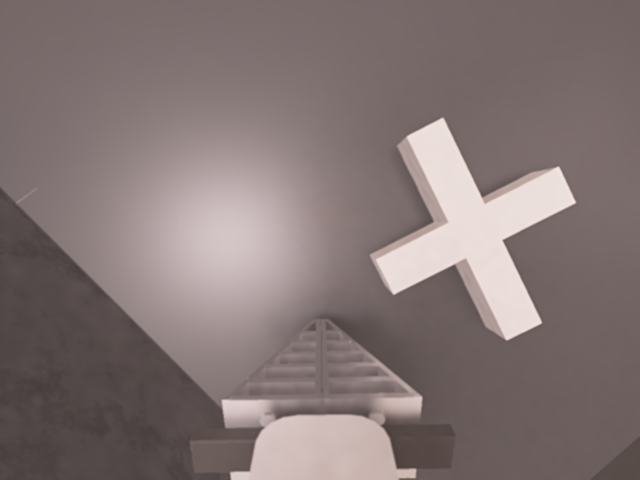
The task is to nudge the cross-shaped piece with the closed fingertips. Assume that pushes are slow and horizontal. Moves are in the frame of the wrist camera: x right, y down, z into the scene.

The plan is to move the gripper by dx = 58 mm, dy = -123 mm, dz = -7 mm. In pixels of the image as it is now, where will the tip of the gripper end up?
[437, 87]

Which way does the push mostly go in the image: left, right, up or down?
up

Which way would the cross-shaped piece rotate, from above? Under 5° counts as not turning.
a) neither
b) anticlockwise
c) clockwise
c
